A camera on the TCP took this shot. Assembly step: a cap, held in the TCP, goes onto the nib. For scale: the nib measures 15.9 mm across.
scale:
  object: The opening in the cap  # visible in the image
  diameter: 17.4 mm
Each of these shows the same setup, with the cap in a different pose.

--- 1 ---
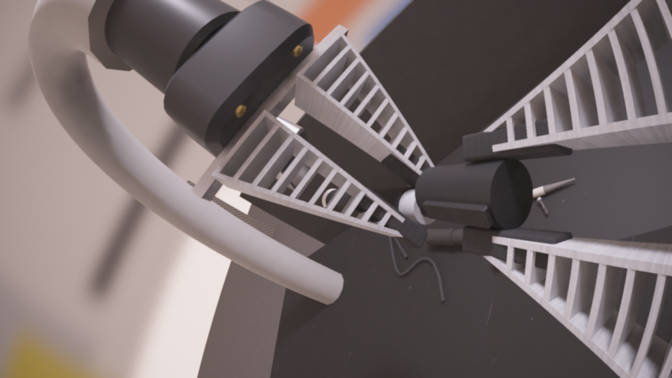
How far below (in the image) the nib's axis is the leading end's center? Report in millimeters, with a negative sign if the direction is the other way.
-6.6
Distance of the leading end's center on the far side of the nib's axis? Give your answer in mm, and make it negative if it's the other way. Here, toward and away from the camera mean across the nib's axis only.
-2.1
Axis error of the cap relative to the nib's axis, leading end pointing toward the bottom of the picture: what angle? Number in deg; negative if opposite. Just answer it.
-1
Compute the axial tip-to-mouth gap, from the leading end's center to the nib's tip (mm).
1.1 mm

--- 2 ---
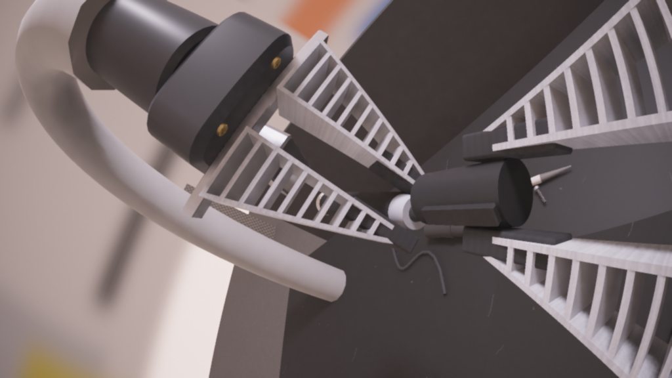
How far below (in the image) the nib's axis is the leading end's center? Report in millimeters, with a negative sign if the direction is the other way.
-6.1
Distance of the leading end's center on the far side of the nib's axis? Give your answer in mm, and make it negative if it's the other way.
-0.9
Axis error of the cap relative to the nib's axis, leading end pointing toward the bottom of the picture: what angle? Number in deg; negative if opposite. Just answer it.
4
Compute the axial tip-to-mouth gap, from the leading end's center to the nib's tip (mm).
2.8 mm

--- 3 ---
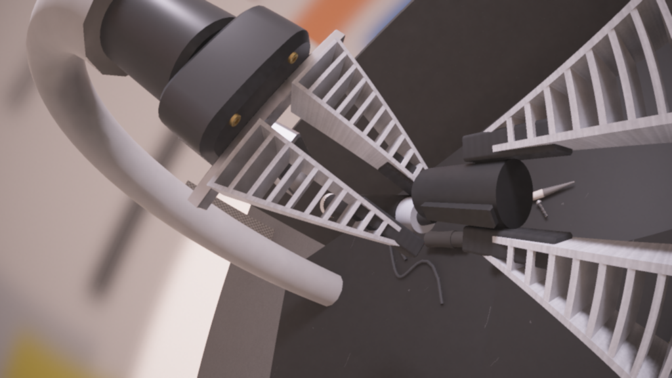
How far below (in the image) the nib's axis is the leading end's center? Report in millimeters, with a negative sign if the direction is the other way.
-9.4
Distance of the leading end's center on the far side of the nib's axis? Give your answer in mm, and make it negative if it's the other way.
-2.7
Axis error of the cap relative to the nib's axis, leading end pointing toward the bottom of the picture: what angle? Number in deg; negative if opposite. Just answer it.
0
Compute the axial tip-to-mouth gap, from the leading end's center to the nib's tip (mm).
0.7 mm

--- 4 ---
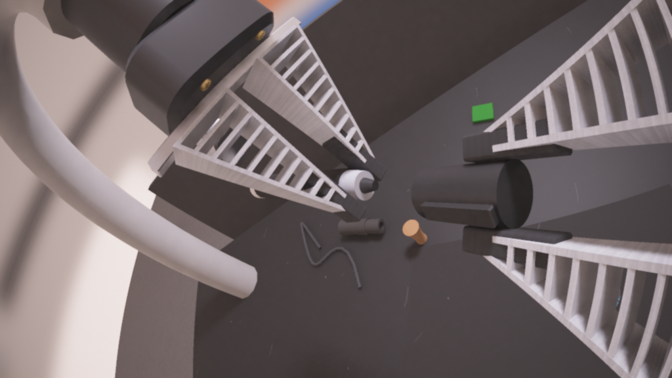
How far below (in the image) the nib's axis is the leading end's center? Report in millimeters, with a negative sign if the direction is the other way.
3.3
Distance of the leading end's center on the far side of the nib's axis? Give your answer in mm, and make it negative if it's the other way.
-0.1
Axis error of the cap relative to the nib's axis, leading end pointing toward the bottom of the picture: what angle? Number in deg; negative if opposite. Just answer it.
1
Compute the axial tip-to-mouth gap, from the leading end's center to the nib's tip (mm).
30.1 mm

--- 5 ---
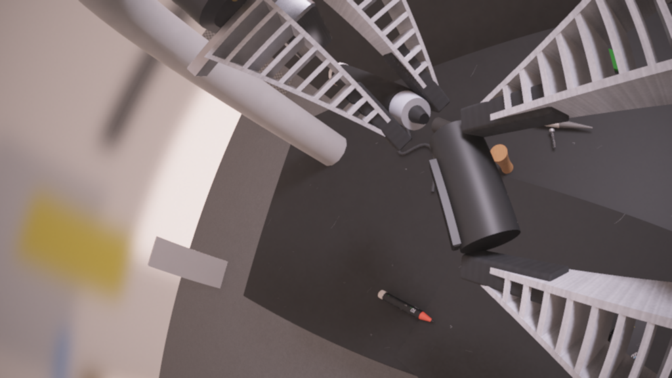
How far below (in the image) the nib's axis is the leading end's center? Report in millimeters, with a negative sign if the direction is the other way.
0.2
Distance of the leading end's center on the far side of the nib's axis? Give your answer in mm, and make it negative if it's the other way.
5.0
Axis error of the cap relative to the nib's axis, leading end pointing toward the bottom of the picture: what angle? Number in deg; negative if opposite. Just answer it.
-30
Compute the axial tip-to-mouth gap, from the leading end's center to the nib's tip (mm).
15.4 mm
